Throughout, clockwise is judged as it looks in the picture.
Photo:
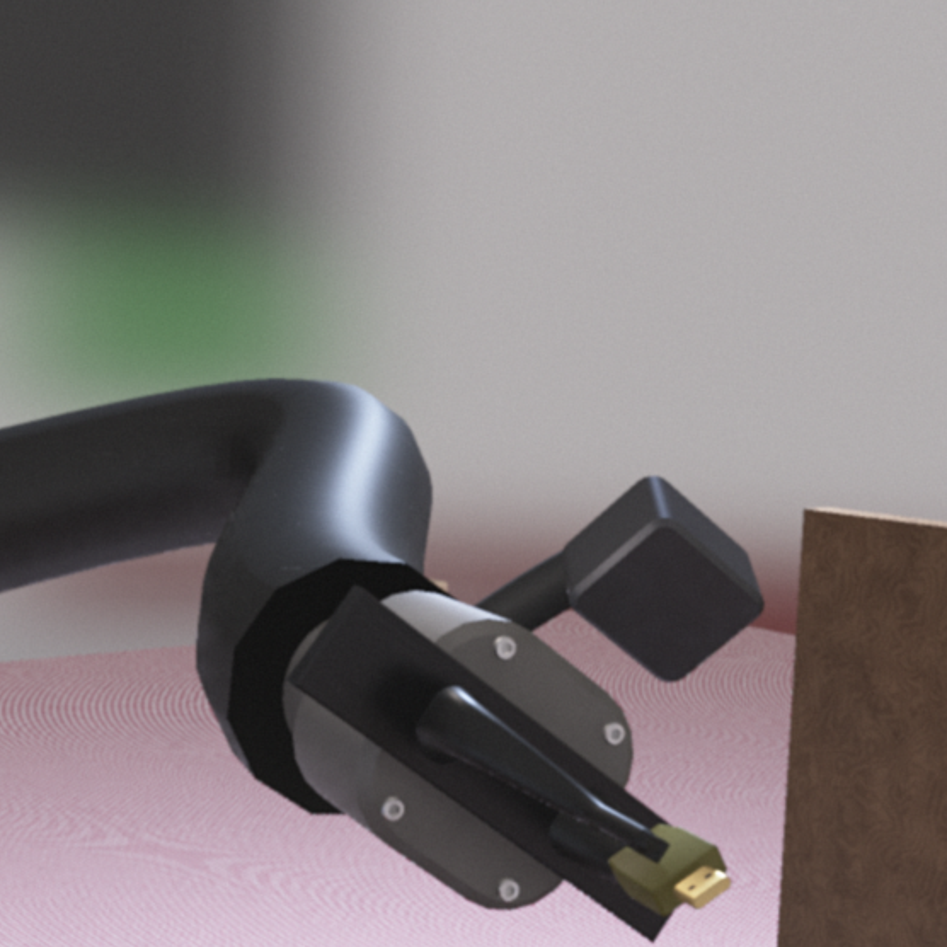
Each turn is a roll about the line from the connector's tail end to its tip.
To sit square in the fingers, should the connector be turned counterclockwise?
Yes

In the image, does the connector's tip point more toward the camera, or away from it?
Toward

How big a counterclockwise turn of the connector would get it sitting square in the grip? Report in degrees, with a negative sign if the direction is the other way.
+25
